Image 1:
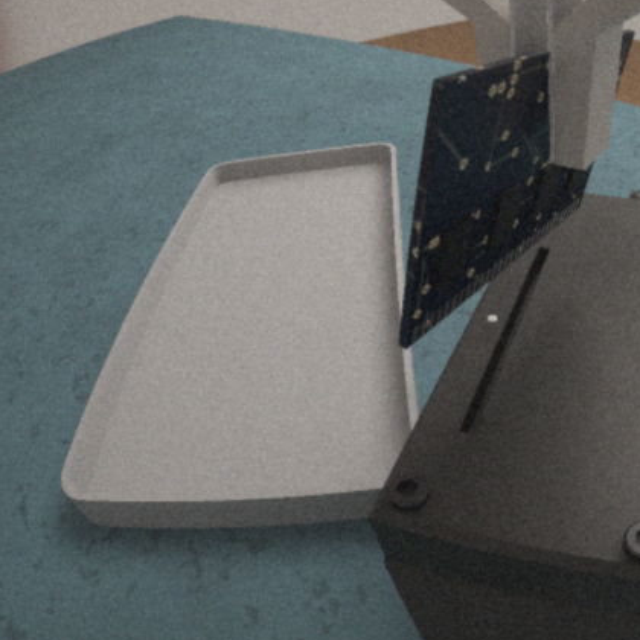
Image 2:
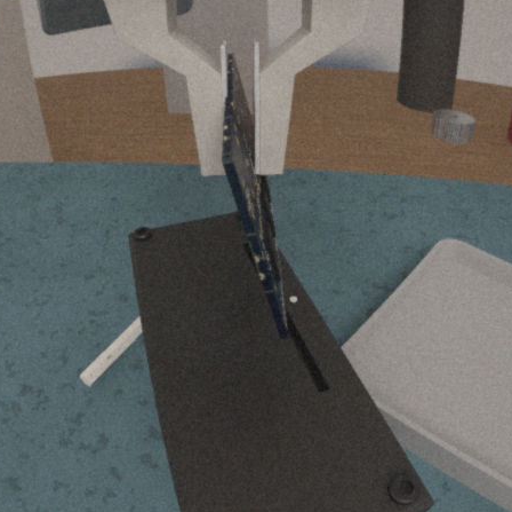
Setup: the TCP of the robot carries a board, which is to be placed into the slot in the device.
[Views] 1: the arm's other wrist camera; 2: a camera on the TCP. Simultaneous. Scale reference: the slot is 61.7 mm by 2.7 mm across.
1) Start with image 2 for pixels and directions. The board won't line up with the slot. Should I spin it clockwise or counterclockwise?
Spin it 17° counterclockwise.
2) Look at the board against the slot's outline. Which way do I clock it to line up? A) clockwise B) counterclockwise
B
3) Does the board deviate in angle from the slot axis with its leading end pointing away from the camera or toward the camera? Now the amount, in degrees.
away, 4°
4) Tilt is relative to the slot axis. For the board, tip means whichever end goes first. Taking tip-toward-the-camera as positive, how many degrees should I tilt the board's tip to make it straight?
4 degrees
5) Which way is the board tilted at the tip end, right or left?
Right
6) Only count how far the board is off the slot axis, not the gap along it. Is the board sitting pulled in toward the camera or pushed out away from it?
Pushed out away from the camera, 3.4 mm.
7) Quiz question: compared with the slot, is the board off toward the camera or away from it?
Away from it
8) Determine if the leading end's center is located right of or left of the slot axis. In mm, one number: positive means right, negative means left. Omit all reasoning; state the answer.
-1.4
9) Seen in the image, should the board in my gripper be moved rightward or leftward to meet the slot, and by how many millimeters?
Rightward, 1.4 mm
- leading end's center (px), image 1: (506, 263)
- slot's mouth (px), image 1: (512, 322)
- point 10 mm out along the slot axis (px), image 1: (511, 285)
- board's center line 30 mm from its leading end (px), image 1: (543, 121)
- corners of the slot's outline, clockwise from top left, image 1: (539, 247), (549, 248), (473, 432), (458, 429)
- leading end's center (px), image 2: (274, 245)
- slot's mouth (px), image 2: (278, 303)
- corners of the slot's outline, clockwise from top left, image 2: (242, 242), (249, 241), (329, 388), (319, 391)
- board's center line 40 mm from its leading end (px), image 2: (233, 103)
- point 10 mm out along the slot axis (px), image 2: (279, 276)
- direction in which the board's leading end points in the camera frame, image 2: [0.26, 0.76, 0.59]
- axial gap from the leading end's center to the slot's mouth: 17.8 mm
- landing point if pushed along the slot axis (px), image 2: (273, 295)
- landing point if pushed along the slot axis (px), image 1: (508, 333)
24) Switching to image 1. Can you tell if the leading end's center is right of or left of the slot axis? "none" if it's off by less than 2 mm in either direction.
none
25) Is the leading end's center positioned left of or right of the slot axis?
left
